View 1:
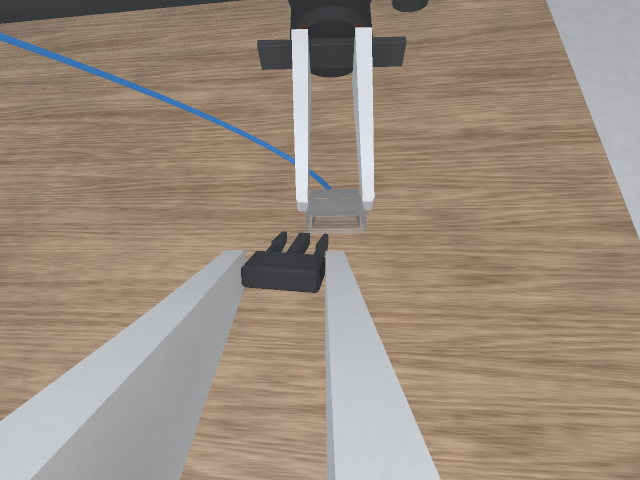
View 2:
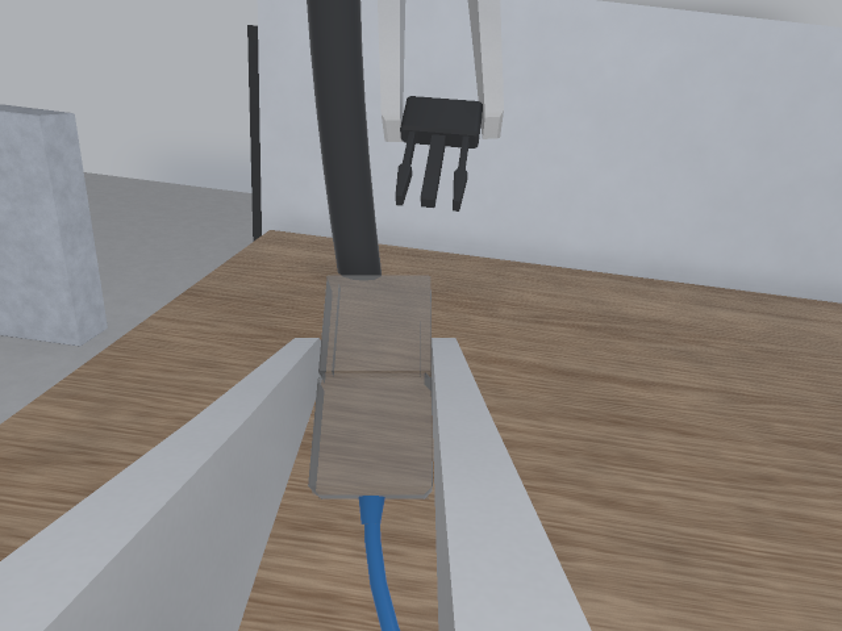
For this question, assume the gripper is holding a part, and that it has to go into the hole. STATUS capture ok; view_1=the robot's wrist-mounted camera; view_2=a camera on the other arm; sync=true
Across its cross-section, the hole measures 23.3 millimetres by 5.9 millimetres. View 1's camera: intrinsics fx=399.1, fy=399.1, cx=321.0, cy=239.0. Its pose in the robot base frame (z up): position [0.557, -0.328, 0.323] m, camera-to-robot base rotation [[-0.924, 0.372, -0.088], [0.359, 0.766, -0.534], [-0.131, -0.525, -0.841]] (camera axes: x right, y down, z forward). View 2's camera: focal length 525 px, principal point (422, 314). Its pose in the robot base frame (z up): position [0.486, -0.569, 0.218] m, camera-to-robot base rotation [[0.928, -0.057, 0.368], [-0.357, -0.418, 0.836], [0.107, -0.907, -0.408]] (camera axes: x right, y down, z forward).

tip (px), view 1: (304, 237)
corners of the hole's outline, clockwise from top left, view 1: (312, 216), (360, 216), (359, 227), (312, 228)
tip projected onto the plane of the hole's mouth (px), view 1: (308, 220)
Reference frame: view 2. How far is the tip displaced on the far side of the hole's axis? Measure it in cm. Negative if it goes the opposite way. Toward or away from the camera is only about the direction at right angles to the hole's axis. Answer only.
-0.2
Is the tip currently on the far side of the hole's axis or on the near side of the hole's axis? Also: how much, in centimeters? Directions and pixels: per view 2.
0.2 cm to the near side
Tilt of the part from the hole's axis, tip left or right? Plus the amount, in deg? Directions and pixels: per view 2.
8 degrees left
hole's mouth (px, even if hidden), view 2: (380, 285)
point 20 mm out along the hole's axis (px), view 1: (337, 234)
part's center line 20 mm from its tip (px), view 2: (436, 155)
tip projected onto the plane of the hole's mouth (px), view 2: (427, 283)
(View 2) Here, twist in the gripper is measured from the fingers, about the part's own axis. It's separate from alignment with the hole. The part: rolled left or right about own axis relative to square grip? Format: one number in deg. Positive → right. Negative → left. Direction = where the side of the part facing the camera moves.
0
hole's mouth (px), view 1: (336, 222)
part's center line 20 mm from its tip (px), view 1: (294, 255)
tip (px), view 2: (427, 203)
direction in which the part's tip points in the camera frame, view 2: [-0.14, 0.88, -0.44]
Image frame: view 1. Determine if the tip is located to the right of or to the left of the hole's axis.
left
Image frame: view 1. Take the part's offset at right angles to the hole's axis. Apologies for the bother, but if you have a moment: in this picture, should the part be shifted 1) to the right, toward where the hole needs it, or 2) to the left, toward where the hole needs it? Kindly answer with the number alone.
1
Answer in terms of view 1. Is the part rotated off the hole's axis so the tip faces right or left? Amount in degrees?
8 degrees right
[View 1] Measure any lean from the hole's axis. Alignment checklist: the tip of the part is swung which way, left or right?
right
